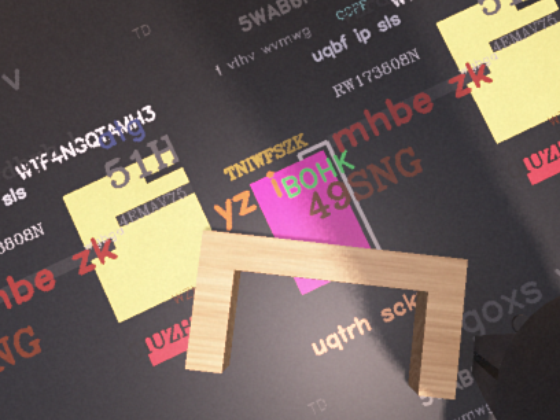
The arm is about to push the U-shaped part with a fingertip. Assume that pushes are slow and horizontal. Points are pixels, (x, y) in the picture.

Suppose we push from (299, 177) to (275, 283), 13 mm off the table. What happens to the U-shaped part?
It slides, and turns counterclockwise by about 20° (seen from above).
